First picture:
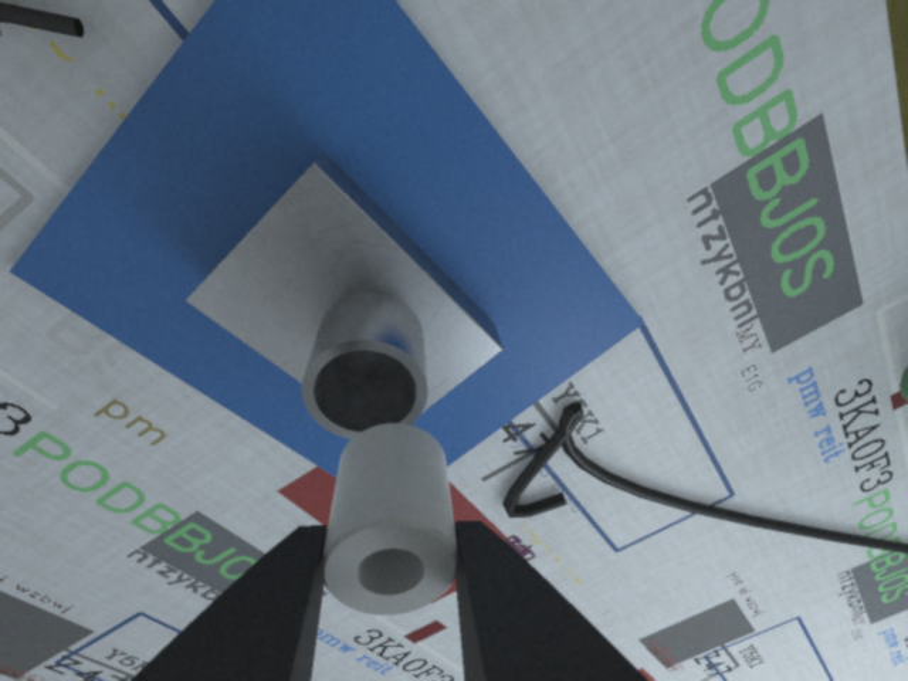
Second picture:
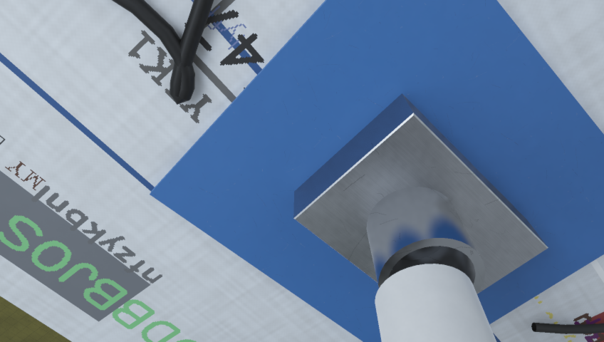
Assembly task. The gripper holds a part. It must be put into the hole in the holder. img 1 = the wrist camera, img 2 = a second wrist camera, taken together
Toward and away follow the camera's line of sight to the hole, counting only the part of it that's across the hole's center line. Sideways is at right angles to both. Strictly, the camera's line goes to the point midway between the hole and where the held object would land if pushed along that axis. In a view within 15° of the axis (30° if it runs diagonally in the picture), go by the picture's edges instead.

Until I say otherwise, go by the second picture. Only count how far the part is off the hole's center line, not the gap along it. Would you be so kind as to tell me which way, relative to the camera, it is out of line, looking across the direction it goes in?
Toward the camera
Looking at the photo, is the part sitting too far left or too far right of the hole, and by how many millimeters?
Too far left, 3.9 mm
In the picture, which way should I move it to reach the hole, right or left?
right
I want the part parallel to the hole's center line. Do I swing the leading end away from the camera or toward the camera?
Away
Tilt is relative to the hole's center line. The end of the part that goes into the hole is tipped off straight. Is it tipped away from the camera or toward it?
toward
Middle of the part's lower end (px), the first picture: (393, 467)
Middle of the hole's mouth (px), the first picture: (365, 393)
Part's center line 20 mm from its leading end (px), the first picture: (392, 527)
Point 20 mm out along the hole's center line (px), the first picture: (360, 442)
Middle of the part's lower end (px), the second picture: (424, 298)
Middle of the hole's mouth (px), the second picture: (431, 280)
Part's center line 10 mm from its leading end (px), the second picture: (432, 328)
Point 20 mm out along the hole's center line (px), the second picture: (449, 328)
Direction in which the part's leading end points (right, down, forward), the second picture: [0.00, -0.56, 0.83]
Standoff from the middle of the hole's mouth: 18.2 mm
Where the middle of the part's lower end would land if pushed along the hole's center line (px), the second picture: (410, 256)
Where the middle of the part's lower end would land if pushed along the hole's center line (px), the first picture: (394, 421)
